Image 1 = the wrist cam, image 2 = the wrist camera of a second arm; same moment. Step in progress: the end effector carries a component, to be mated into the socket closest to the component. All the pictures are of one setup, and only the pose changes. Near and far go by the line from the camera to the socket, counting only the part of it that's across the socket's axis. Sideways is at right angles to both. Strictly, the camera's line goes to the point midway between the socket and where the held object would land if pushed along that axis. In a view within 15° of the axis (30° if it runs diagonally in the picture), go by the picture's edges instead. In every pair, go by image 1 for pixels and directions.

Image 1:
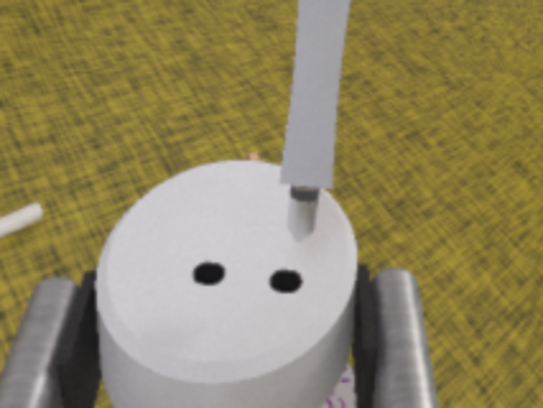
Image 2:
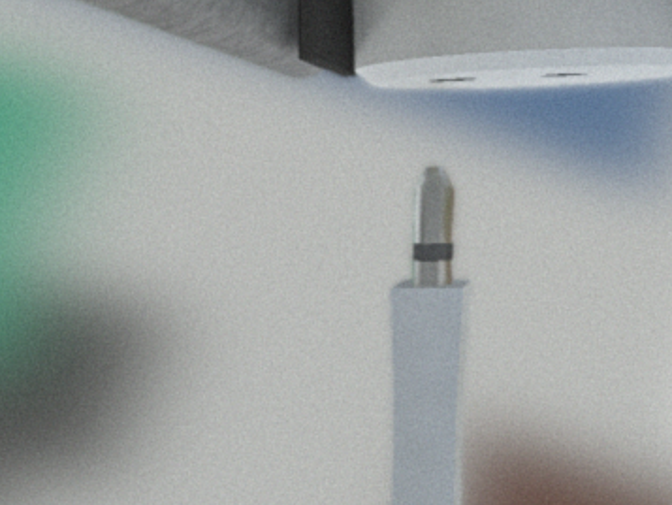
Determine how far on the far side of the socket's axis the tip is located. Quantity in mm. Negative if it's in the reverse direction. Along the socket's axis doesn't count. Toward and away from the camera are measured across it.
-1.2
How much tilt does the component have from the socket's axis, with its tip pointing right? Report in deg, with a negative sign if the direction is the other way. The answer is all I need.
-3
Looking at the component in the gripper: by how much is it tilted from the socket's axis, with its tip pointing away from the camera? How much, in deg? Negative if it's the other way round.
0

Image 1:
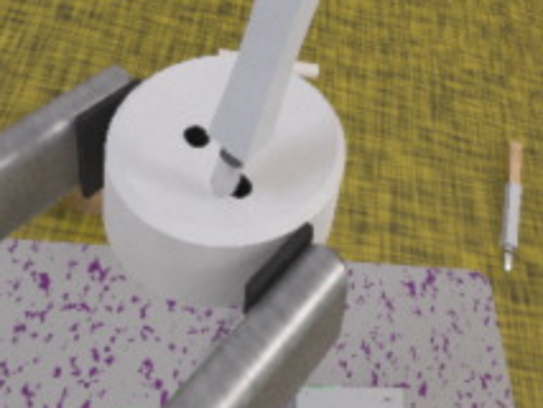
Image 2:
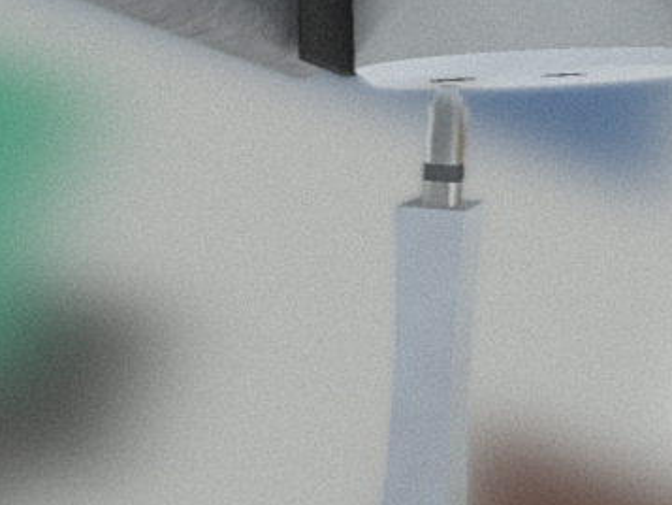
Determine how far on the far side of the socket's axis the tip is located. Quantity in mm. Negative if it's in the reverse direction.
-3.0
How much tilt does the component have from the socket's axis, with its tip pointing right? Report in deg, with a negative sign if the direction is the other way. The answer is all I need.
-9
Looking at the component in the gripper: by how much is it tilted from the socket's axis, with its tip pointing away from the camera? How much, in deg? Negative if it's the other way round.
0

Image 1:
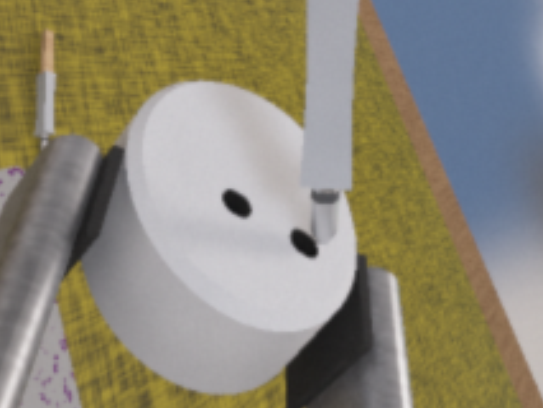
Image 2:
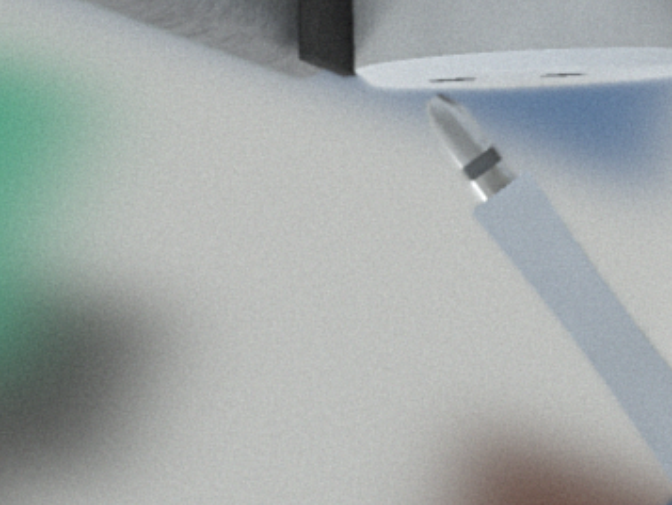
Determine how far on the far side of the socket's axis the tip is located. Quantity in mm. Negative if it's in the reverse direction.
1.6
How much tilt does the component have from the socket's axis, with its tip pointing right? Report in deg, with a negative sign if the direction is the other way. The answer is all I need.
29
